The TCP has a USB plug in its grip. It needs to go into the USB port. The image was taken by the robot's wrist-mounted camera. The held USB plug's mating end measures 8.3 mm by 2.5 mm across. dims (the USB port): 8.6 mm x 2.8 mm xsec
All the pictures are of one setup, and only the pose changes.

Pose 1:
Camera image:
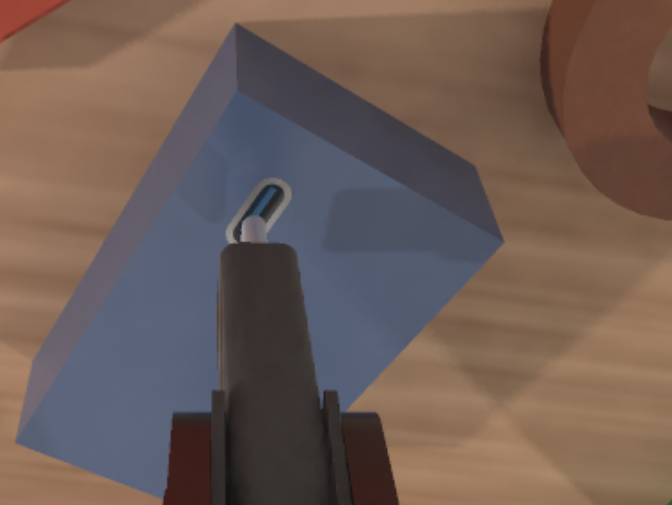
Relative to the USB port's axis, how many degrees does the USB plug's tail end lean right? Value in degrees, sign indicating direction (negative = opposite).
1.9

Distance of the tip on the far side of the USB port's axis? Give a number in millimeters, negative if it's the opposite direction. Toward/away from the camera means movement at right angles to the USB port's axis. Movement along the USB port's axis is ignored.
1.2

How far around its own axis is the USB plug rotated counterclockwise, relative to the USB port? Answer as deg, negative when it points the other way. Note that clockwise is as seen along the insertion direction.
27.2

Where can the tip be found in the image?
(251, 246)

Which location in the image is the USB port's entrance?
(258, 214)

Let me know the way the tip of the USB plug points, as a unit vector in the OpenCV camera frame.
[-0.03, -0.70, 0.71]

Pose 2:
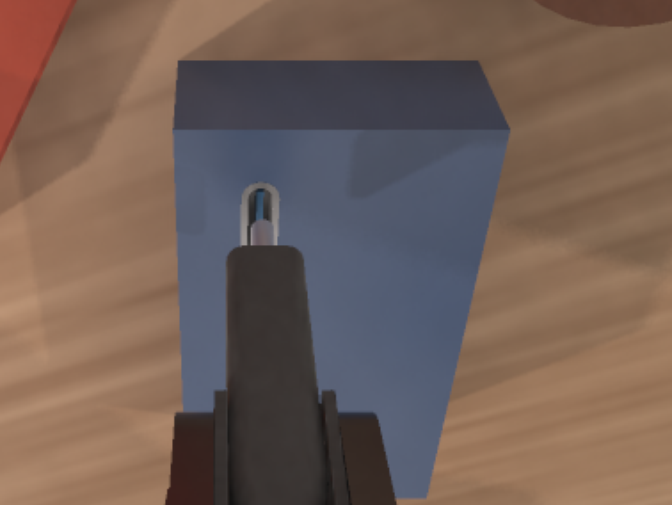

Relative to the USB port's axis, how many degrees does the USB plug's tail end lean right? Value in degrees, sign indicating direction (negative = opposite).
0.0

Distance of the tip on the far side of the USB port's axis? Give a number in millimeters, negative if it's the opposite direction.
0.0

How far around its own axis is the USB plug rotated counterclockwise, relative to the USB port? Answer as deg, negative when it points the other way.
0.0

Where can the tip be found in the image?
(261, 250)

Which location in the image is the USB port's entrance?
(259, 221)

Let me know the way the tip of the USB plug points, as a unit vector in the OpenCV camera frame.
[0.00, -0.69, 0.72]

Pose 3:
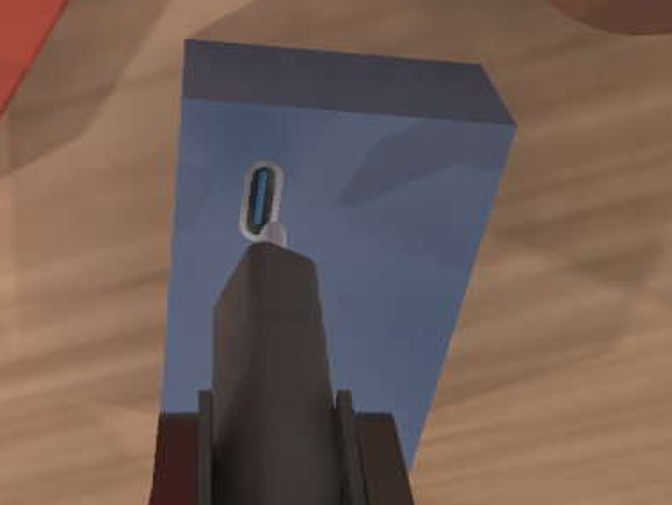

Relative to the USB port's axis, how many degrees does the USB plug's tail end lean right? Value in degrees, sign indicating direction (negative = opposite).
-1.2

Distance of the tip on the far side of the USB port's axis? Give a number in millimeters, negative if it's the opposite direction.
2.7

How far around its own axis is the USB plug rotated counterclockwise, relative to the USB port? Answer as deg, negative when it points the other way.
-19.6

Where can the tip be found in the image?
(261, 250)

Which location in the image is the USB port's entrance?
(260, 201)

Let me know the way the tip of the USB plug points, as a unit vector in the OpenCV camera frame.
[0.00, -0.69, 0.72]
